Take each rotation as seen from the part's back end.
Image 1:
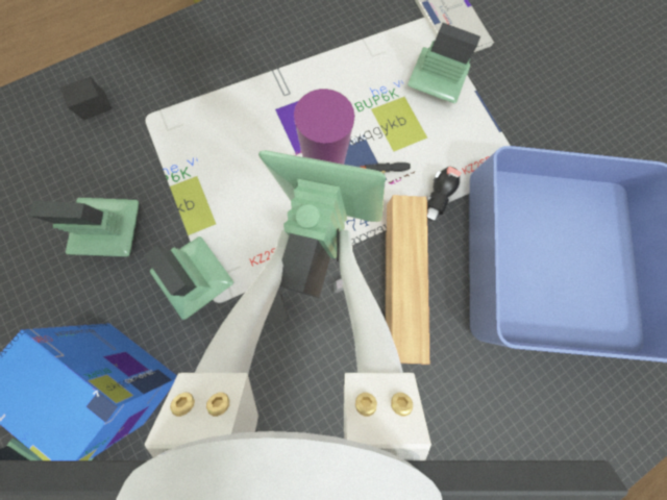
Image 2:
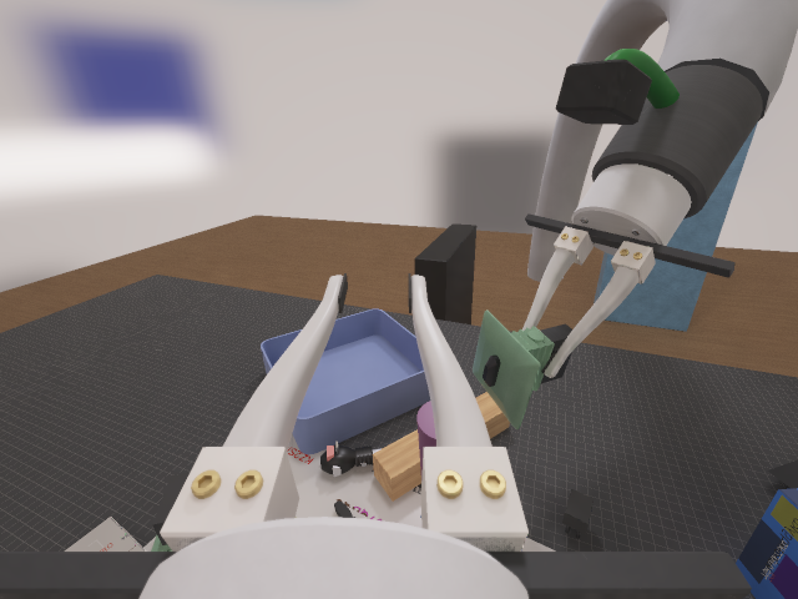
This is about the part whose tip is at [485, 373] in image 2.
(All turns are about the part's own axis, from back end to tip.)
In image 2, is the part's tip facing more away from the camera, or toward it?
Toward
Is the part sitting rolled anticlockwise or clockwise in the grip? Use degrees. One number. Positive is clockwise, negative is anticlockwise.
-7
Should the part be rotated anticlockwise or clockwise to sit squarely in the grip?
Clockwise
